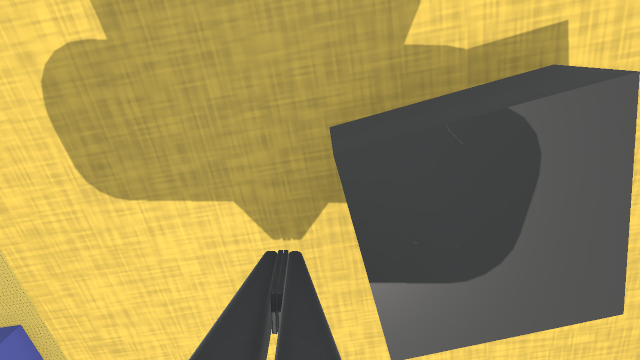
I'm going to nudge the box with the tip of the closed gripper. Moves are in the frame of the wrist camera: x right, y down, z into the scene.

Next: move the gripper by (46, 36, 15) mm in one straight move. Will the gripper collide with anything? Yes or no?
Yes

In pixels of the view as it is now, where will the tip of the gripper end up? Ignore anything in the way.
(413, 355)

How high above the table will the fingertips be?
18 mm
